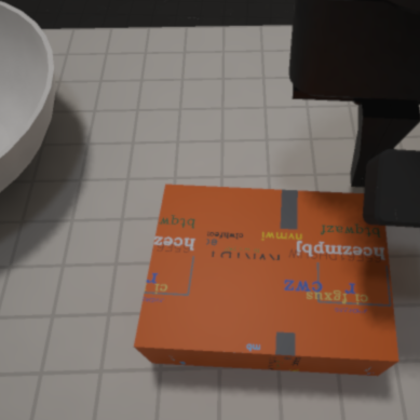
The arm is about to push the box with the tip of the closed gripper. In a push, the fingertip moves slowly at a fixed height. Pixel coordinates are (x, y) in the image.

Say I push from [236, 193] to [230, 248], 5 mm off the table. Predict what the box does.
It slides, and turns counterclockwise by about 10° (seen from above).
